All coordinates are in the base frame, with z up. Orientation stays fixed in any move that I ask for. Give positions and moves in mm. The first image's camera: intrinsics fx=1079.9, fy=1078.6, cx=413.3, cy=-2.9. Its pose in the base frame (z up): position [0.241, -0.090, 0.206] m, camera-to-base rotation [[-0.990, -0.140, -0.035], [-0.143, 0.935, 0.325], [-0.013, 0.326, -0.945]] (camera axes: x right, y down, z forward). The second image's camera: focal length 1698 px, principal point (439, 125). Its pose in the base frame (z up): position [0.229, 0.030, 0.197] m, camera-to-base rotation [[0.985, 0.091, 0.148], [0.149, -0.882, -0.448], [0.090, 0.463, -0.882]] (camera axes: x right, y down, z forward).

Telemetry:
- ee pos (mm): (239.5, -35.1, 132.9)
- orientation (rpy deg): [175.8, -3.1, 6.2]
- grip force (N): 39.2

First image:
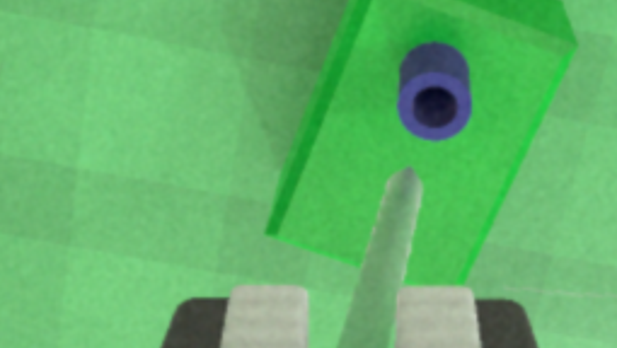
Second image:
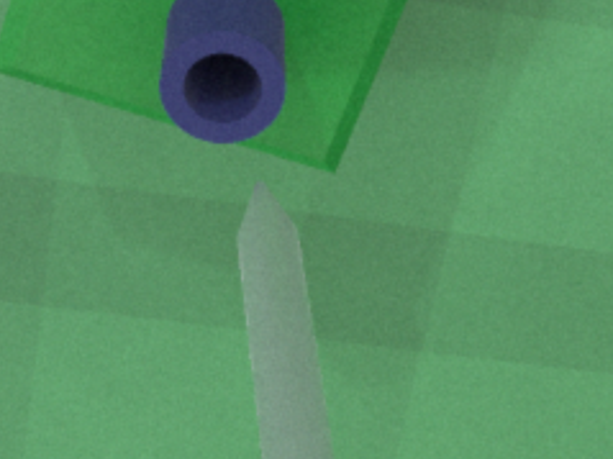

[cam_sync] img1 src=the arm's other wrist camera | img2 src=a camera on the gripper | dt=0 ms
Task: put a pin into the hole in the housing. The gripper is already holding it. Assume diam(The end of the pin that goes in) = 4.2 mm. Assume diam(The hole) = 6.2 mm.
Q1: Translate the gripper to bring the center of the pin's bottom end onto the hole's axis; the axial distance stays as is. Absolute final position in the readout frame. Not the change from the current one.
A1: (236.5, -35.9, 132.9)

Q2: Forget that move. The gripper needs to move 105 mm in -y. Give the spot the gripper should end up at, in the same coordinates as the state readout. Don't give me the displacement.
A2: (239.5, -140.1, 132.9)
